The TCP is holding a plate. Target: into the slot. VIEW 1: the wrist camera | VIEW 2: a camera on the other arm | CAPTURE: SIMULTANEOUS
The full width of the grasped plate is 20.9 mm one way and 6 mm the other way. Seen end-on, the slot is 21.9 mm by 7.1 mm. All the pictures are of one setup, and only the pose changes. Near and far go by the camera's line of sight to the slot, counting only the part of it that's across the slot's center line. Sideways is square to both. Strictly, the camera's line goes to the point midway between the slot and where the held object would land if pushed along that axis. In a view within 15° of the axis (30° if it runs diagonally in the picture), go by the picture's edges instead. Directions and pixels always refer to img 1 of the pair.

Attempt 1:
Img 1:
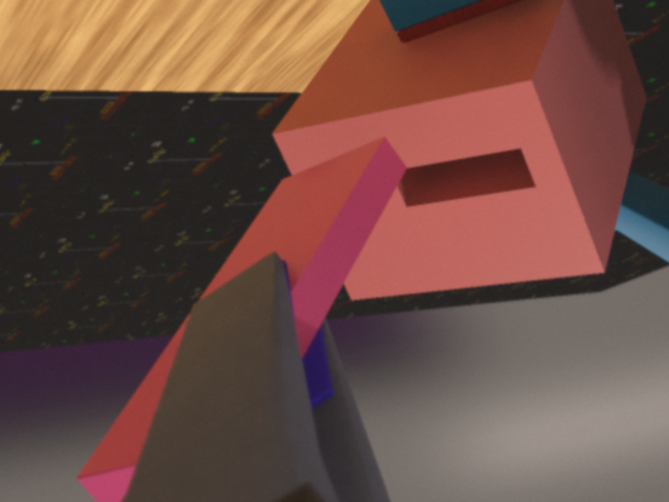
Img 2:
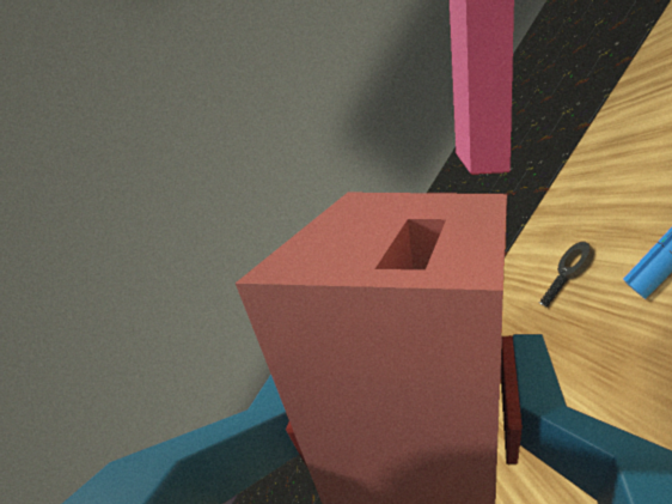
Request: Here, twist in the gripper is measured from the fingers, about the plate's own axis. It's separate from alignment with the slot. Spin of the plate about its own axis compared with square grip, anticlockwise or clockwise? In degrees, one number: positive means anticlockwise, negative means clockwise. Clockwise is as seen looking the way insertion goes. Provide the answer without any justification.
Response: 0
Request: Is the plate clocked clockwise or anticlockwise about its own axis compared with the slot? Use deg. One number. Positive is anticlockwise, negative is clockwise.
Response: +12
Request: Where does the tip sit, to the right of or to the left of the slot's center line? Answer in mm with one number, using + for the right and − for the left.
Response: -16

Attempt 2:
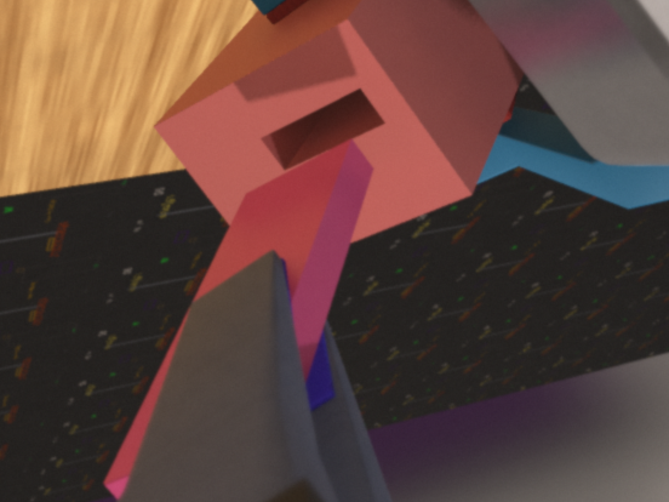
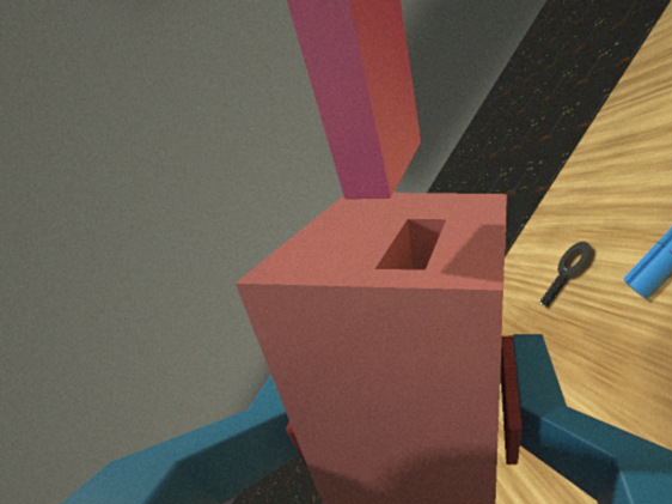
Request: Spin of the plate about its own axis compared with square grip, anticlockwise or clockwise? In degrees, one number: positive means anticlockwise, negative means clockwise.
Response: 0
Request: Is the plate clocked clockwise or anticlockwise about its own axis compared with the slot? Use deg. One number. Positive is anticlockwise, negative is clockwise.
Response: -1
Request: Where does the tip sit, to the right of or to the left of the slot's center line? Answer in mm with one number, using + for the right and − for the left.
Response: +3

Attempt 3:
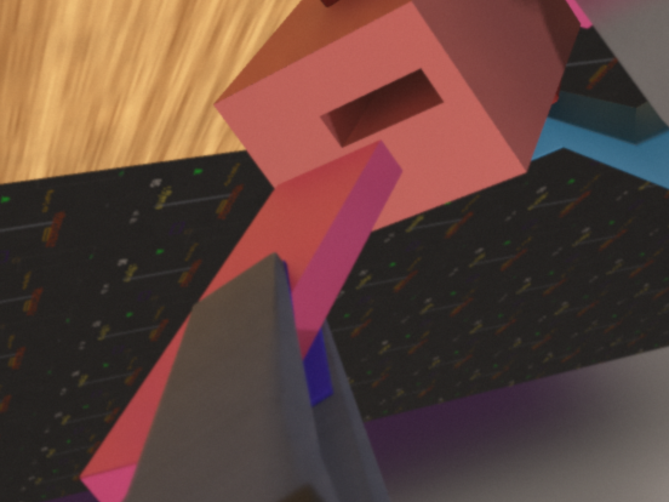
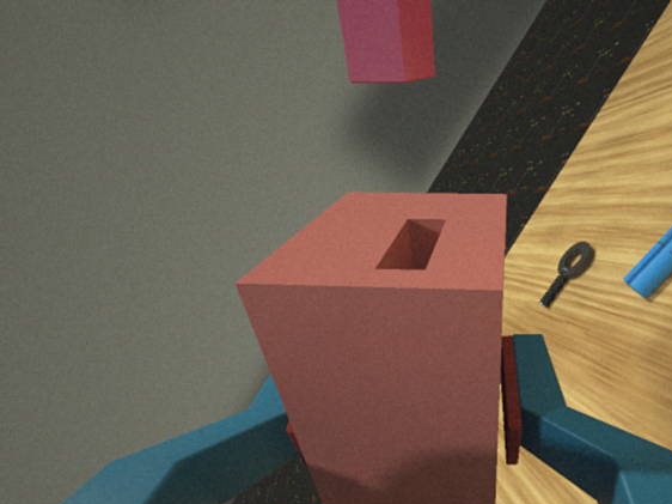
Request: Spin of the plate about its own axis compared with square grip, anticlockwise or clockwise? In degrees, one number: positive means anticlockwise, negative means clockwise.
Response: 0
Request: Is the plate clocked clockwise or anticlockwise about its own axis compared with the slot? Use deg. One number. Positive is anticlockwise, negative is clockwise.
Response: 0
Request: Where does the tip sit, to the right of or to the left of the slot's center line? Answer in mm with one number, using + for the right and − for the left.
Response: 0
